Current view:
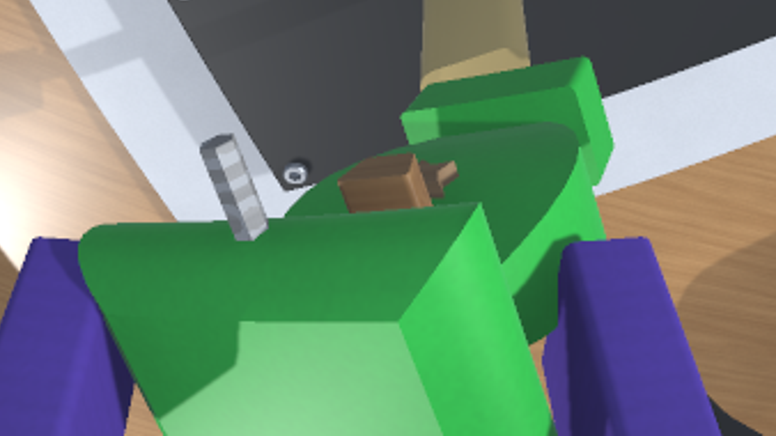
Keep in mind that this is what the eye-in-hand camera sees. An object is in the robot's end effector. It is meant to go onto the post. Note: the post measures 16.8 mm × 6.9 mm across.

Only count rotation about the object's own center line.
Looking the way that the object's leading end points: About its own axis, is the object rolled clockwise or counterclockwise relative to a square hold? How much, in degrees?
Counterclockwise, 21°
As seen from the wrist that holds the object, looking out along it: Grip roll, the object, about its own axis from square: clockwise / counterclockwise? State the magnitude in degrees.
Counterclockwise, 21°
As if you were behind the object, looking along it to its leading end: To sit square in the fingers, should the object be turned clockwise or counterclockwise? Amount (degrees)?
Clockwise, 21°
